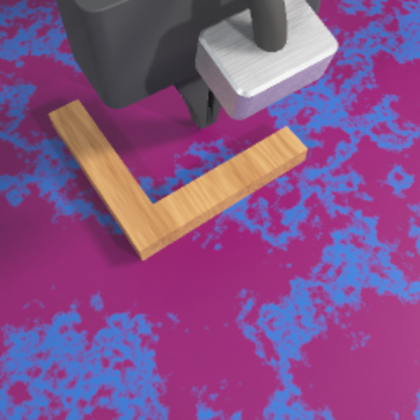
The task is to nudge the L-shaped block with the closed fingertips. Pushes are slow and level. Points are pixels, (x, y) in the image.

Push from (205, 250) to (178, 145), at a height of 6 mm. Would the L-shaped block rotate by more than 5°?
Yes
